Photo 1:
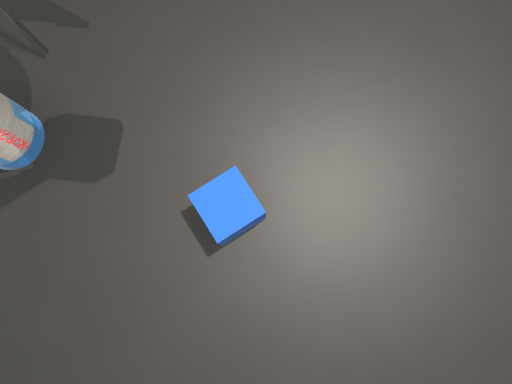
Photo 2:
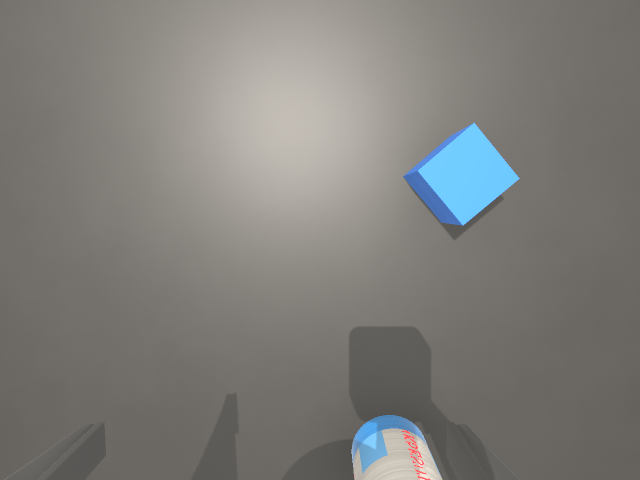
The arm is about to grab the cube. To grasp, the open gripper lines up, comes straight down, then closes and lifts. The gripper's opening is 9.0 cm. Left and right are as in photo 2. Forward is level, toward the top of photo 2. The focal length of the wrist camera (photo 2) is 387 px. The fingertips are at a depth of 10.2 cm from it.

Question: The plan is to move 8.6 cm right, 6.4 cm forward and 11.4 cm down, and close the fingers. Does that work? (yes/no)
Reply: no

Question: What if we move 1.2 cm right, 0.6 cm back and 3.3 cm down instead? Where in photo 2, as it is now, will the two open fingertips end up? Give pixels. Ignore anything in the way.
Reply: (194, 399) and (451, 399)

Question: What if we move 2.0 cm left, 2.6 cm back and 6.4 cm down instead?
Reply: (147, 405) and (353, 406)

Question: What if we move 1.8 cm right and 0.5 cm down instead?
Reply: (180, 427) and (505, 428)

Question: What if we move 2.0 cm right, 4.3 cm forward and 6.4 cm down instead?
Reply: (234, 250) and (448, 249)

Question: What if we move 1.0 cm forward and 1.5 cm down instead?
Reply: (132, 377) and (431, 377)

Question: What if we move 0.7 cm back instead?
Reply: (107, 464) and (445, 465)
